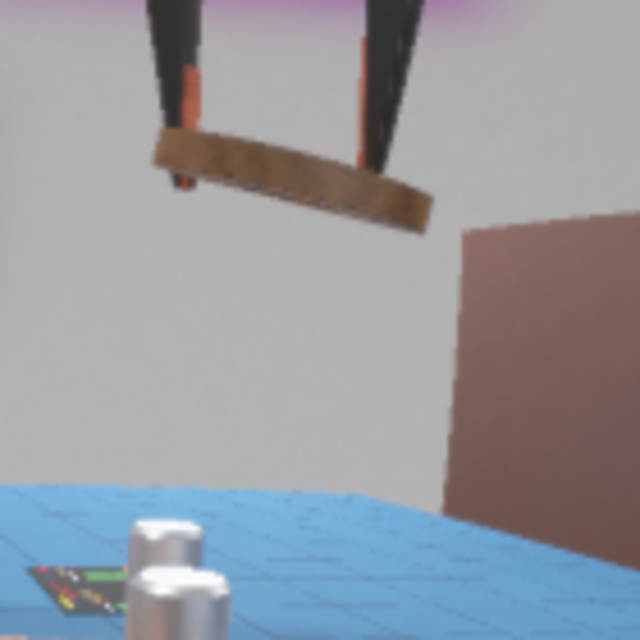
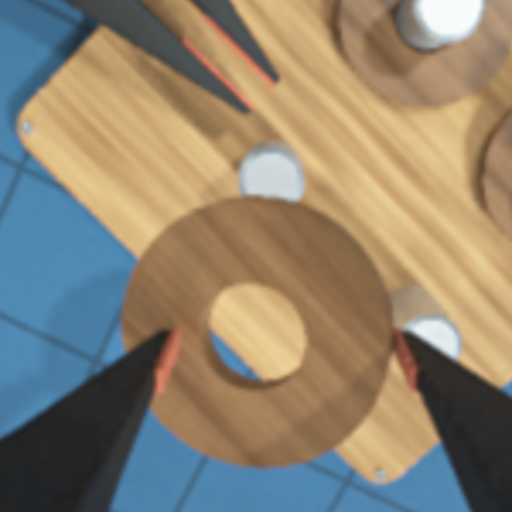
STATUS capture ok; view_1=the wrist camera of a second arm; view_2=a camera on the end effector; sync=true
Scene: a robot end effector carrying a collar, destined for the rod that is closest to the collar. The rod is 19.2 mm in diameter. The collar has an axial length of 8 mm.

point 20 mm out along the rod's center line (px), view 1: (189, 471)
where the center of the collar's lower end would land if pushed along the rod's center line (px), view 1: (264, 567)
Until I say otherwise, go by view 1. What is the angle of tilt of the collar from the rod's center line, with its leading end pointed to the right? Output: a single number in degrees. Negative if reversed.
-10
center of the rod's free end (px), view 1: (182, 576)
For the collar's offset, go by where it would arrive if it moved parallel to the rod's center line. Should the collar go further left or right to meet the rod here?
left
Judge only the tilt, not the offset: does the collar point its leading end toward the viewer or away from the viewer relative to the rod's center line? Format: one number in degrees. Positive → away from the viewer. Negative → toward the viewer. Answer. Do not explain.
9
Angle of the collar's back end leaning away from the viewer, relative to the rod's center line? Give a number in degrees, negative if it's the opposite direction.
-9
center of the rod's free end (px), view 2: (271, 180)
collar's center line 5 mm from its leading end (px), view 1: (294, 174)
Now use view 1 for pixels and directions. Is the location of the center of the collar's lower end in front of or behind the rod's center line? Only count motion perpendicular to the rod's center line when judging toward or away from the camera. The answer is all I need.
behind
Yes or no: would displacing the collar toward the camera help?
Yes
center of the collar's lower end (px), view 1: (288, 198)
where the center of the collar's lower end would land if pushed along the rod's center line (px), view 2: (265, 262)
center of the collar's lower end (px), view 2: (260, 329)
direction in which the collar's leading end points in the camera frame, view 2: [0.23, -0.23, 0.95]
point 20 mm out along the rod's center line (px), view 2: (270, 188)
